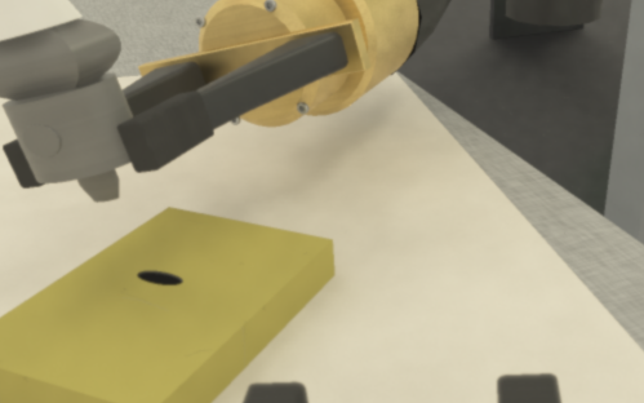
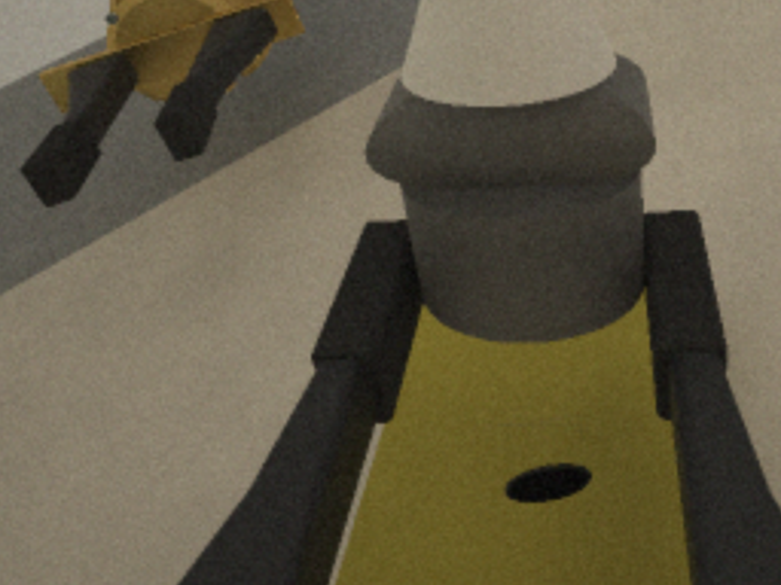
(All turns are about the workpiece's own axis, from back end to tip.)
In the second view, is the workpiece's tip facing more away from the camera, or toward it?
away
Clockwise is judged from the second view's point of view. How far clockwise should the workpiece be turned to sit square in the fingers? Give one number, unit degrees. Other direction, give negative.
0
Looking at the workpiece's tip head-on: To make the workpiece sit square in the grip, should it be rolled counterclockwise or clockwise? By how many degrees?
0°
